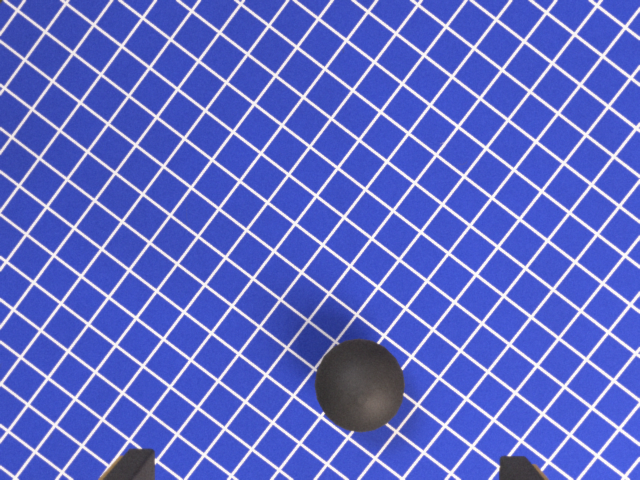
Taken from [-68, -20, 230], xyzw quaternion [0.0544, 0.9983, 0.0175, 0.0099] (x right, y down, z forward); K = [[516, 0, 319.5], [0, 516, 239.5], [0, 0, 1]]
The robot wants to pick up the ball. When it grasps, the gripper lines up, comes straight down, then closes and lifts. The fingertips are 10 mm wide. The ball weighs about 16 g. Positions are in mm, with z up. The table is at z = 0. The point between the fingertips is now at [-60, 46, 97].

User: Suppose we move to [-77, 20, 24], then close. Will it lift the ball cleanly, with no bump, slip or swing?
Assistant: No
